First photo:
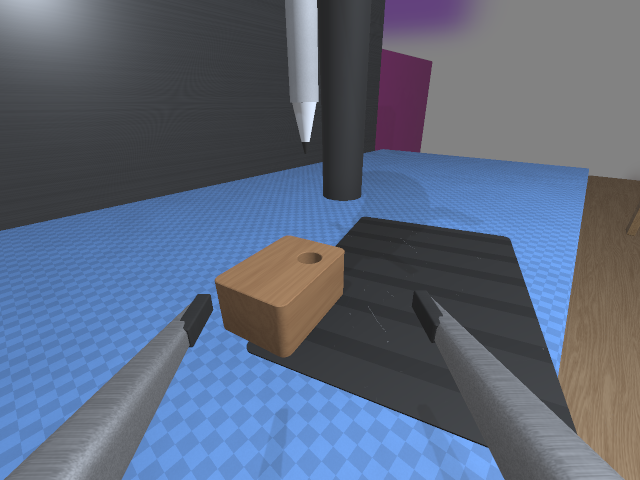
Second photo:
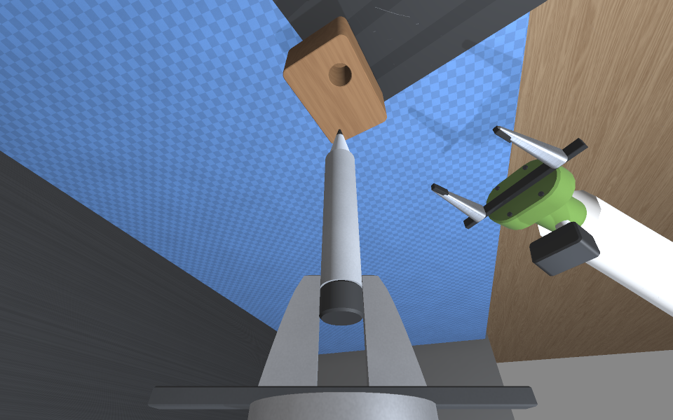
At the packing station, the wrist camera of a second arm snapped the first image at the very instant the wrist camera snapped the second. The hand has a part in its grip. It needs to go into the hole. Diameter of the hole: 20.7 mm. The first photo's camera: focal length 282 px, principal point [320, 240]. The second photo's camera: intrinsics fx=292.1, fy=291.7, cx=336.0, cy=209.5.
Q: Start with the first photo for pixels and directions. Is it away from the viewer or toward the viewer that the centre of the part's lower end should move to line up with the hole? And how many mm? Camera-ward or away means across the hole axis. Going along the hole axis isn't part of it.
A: toward, 0.8 mm
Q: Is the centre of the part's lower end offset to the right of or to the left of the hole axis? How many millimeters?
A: left, 0.3 mm
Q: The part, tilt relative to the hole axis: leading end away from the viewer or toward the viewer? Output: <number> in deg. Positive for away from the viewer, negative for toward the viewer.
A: 0
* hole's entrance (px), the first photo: [309, 257]
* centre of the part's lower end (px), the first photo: [305, 153]
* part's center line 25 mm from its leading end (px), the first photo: [304, 116]
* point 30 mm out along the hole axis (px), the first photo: [308, 224]
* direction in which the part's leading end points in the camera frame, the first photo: [0.01, 0.90, 0.43]
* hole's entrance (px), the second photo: [339, 75]
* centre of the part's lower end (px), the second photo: [339, 130]
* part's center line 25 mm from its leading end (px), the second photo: [339, 152]
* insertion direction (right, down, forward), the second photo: [0.00, -0.76, 0.65]
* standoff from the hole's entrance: 84.6 mm
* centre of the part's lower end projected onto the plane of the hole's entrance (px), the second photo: [338, 75]
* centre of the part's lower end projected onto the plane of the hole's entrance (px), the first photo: [309, 257]
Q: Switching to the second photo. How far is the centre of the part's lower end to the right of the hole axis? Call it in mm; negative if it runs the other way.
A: -0.8
